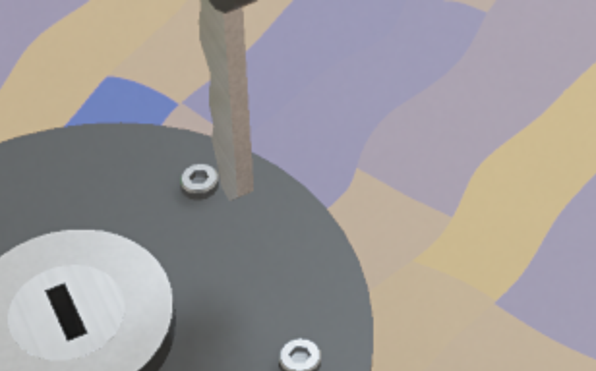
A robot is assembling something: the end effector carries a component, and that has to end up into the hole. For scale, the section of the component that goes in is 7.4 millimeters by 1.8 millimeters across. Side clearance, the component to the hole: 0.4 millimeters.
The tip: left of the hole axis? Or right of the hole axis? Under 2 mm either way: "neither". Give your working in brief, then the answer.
Tip at (233, 191), hole at (66, 311)
Gap along the axis ≈ 8.4 mm
Pushed straight in, it lands at (237, 245)
Its miss has a component of 181.0 px right
Scale that way ≈ 8.89 px/mm
Offset = 181.0 / 8.89 = 20.4 mm
Final answer: right
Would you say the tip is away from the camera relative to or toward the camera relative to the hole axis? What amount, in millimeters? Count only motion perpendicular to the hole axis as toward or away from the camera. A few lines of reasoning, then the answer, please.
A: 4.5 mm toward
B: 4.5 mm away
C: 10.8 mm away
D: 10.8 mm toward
Tip at (233, 191), hole at (66, 311)
Gap along the axis ≈ 8.4 mm
Pushed straight in, it lands at (237, 245)
Its miss has a component of 31.3 px away from the camera
Scale that way ≈ 6.89 px/mm
Offset = 31.3 / 6.89 = 4.5 mm
Final answer: B
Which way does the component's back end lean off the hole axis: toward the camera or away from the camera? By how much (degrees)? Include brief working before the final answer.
If it were straight, the component would be seen about 45° from end-on
It's seen about 45° from end-on
Its back end leans 45 - 45 = 0°
Final answer: 0°
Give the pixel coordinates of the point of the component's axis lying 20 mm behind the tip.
(220, 30)
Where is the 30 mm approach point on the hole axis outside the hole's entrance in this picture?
(2, 96)
